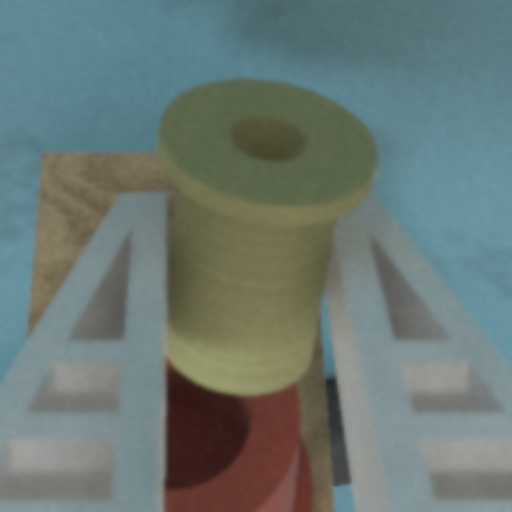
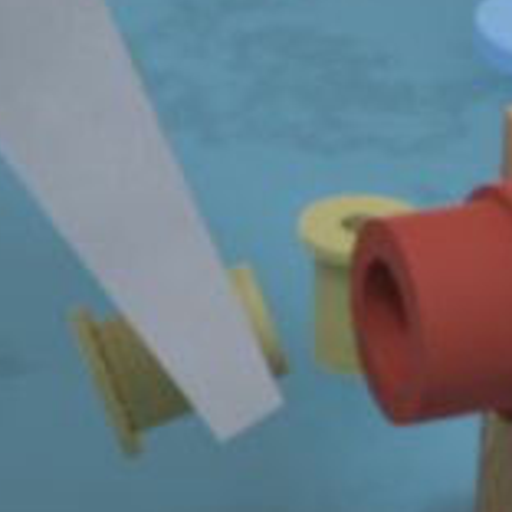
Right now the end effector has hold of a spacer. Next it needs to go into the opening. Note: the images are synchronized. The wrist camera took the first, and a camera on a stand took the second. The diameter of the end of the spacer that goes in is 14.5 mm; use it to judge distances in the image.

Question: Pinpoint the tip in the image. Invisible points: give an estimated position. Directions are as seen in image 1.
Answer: (235, 338)

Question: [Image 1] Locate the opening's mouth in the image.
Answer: (172, 411)

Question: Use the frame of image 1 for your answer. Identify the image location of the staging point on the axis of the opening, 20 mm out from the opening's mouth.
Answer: (170, 300)

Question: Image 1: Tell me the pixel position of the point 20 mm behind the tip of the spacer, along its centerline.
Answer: (264, 160)

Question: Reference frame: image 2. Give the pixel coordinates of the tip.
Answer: (267, 318)

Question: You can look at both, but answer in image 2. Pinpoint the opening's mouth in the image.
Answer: (385, 323)

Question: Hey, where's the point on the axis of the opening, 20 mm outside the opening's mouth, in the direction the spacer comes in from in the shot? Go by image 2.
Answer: (229, 348)

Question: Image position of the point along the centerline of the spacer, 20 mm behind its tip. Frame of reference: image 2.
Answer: (115, 379)

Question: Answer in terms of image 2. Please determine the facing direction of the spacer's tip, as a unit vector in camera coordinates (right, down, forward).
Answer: [0.93, -0.36, -0.06]

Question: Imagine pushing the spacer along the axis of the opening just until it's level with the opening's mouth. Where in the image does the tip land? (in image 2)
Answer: (367, 302)

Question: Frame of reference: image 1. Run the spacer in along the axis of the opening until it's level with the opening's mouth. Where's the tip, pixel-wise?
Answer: (233, 408)

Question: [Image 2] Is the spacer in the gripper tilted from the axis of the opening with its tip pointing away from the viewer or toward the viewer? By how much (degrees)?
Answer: Toward, 16°

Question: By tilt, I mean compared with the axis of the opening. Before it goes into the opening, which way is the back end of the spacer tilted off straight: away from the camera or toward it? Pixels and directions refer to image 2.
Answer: The back end is tilted 16° away from the camera.

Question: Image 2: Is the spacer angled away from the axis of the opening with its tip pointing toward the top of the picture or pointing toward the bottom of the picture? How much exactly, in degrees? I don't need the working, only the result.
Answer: Up, 13°

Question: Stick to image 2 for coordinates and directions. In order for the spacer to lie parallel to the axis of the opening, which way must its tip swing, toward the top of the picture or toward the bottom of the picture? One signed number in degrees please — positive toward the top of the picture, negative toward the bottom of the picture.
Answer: -13

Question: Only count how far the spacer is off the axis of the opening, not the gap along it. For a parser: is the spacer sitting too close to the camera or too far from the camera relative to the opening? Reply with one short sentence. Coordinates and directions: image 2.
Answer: It is too far from the camera.

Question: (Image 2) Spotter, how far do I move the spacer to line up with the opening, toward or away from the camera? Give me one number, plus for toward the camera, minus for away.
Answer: +5.3 mm
